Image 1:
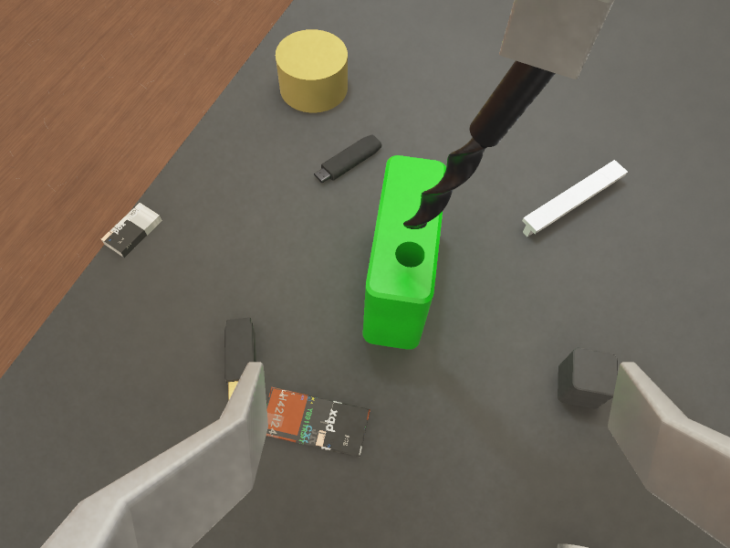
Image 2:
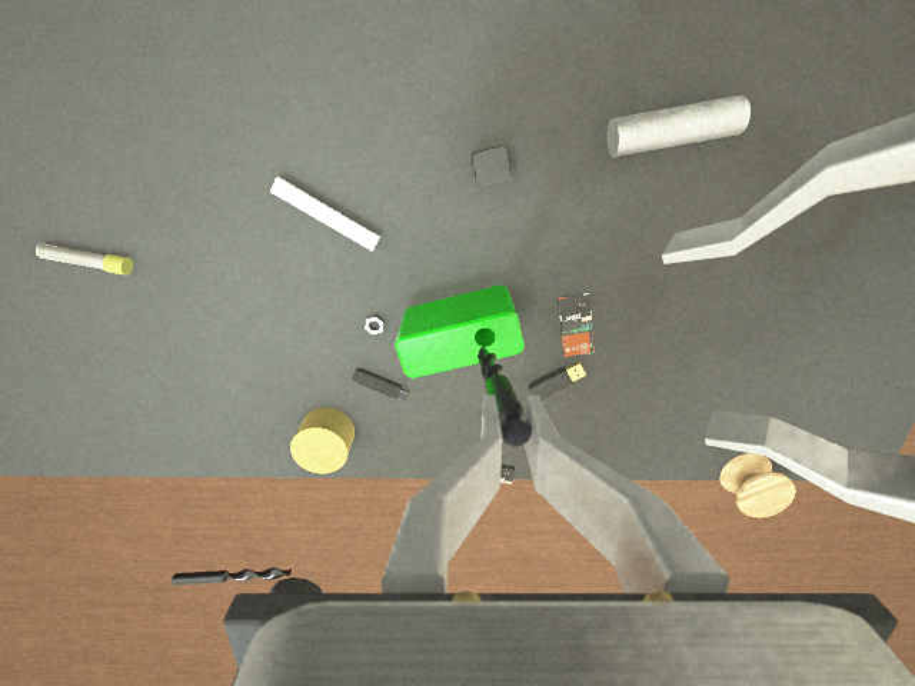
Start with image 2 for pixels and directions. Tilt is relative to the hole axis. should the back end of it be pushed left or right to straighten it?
left

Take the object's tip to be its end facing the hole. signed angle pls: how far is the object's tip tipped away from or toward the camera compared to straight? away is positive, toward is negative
+14.6°

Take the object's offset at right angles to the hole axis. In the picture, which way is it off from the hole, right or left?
left

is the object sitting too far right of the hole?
no
